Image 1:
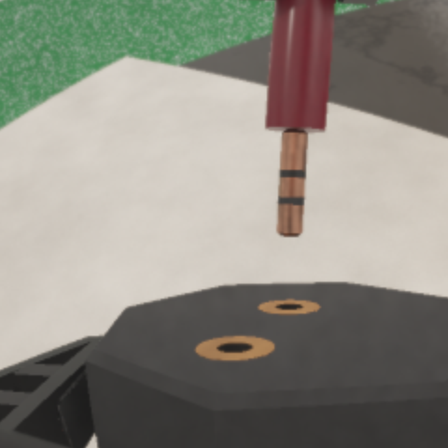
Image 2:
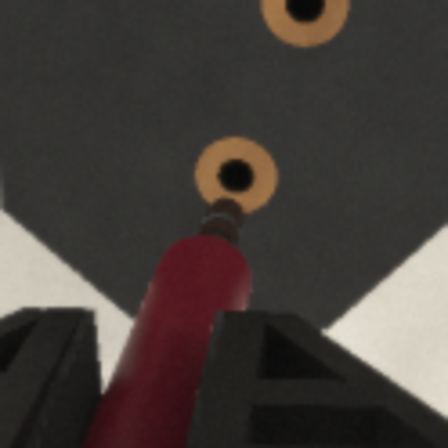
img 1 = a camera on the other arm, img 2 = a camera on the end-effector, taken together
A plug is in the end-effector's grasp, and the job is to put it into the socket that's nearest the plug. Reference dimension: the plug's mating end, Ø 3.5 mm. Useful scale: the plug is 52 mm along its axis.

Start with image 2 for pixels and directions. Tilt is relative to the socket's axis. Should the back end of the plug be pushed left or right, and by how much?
Right, 2°
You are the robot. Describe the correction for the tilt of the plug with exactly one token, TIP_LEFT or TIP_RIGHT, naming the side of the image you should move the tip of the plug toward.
TIP_LEFT
